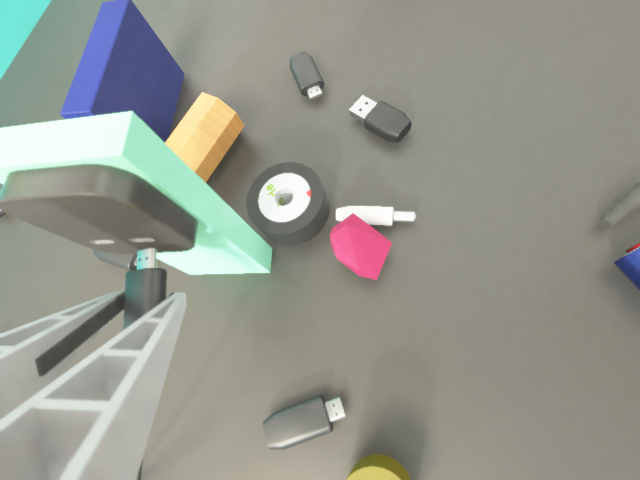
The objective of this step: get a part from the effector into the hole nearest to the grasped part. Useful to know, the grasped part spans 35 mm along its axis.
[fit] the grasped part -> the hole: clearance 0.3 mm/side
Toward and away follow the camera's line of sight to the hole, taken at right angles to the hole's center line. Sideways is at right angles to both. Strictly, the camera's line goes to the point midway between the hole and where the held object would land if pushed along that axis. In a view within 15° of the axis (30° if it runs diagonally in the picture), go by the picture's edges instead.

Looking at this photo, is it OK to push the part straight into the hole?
No. Swing the part's tail end 8.6° left and 5.2° to the near side, pivoting on its tip. Turn it 18.7° clockwise, as seen from its tail end. Shift the part 2 mm left and 2 mm to the near side. Then guide it straight in.
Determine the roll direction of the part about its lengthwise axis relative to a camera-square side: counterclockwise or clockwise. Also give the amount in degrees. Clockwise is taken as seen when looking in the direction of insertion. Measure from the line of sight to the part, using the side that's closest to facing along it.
Clockwise, 34.3°
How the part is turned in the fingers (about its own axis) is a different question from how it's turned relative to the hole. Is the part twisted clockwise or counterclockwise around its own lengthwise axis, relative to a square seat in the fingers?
Counterclockwise
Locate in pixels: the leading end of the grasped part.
(147, 249)
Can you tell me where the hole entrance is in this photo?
(141, 240)
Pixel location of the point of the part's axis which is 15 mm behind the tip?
(145, 295)
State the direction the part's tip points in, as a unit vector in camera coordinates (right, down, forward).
[-0.06, -0.98, 0.20]
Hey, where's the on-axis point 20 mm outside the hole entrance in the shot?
(128, 300)
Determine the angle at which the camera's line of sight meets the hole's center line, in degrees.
72.7°
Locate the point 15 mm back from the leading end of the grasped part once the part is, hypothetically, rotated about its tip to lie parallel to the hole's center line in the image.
(137, 294)
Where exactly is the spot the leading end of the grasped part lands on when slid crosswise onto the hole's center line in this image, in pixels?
(140, 246)
